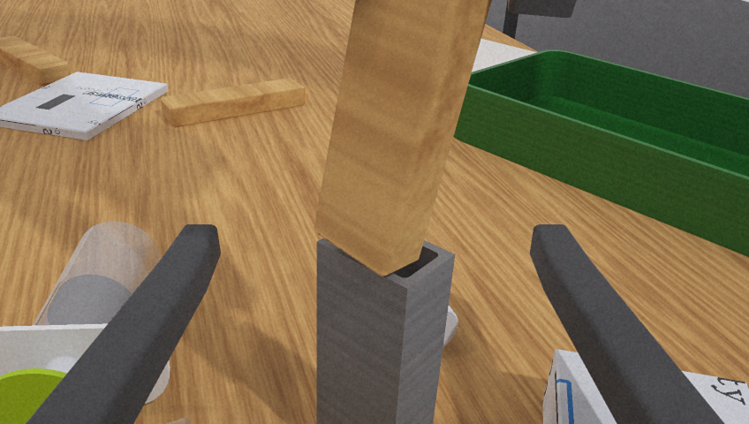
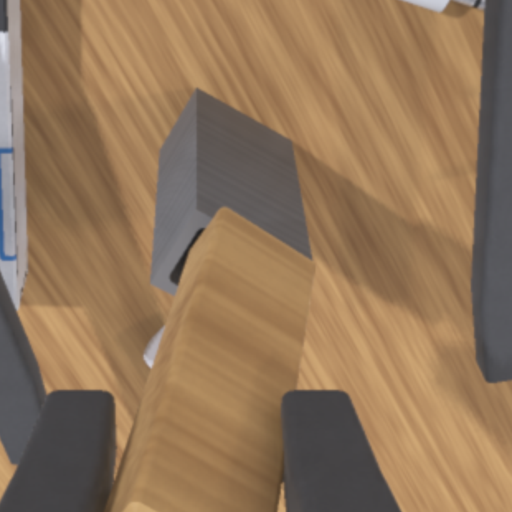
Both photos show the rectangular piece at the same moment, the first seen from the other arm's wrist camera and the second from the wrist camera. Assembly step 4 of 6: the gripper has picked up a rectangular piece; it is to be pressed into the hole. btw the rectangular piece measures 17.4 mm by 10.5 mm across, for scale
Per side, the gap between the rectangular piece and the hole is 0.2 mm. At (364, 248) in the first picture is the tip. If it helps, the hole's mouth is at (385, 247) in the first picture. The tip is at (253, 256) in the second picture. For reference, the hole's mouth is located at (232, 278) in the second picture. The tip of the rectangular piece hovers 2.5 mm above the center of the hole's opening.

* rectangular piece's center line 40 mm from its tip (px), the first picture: (416, 23)
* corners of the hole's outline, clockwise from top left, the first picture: (330, 241), (368, 220), (440, 254), (405, 279)
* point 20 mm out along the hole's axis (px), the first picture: (391, 149)
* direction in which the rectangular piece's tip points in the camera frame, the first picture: [-0.20, 0.86, 0.47]
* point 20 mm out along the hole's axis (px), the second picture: (235, 339)
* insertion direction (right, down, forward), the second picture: [0.00, -0.51, 0.86]
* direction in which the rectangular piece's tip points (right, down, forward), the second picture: [0.15, -0.55, 0.82]
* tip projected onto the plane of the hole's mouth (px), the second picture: (252, 249)
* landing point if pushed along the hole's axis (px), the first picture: (364, 260)

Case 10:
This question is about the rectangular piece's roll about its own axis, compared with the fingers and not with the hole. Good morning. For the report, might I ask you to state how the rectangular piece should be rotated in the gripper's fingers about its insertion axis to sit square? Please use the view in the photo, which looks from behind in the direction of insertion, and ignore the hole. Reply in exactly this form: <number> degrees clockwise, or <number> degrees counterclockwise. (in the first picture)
31.4 degrees counterclockwise

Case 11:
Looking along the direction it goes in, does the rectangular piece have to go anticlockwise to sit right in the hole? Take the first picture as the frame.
Yes

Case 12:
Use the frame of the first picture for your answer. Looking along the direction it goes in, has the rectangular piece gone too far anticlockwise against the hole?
No

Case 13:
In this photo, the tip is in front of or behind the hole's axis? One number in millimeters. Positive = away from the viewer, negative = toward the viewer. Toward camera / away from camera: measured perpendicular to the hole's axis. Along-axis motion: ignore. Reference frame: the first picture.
-4.5

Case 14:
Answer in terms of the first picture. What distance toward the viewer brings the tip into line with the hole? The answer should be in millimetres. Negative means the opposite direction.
-4.5

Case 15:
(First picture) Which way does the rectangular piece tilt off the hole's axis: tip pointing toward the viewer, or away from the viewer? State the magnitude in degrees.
toward, 1.9°

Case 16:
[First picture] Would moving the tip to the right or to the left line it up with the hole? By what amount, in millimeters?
right, 3.8 mm

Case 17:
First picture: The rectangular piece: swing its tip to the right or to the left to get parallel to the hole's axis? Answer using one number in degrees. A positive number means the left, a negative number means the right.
-9.0
